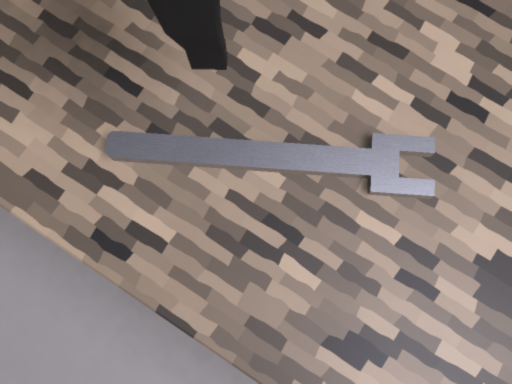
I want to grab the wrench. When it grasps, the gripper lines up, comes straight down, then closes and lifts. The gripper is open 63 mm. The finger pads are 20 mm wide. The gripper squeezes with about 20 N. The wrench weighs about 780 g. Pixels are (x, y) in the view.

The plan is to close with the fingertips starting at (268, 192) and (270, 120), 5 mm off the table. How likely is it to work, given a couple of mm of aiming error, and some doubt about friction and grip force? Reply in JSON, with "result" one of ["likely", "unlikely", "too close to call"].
{"result": "likely"}

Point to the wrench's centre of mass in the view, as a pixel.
(284, 157)
